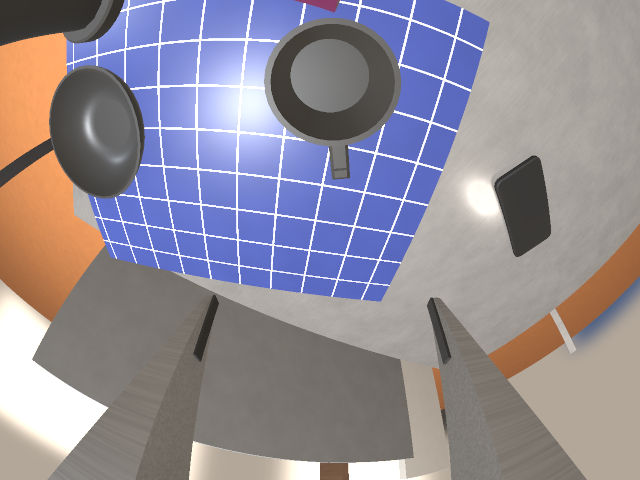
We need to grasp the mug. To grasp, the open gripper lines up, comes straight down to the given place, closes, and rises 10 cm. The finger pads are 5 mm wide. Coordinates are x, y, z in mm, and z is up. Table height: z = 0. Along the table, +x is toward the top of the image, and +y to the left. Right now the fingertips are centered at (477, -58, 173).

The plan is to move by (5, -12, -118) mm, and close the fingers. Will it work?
Yes
